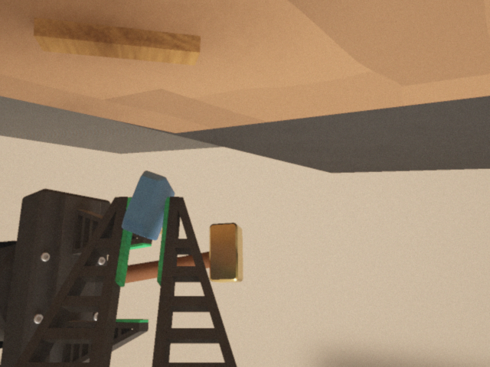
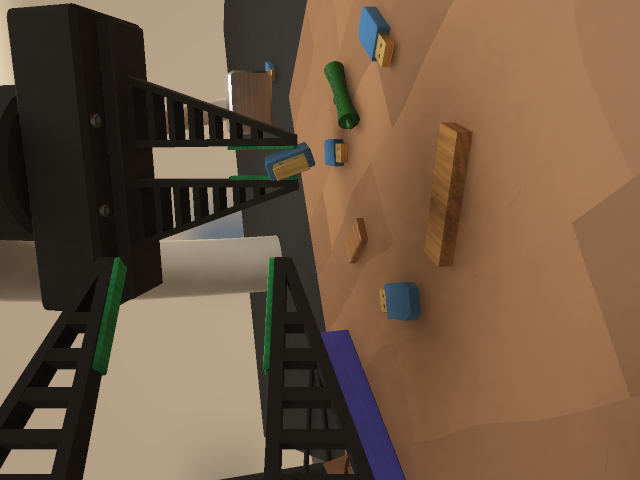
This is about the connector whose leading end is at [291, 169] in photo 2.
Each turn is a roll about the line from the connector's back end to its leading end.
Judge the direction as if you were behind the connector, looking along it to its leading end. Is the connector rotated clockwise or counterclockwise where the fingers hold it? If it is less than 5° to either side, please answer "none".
Clockwise
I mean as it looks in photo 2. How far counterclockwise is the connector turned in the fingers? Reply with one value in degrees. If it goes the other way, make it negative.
18.8
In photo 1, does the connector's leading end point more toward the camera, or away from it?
Away
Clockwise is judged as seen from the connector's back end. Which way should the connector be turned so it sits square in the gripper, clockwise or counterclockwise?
Counterclockwise
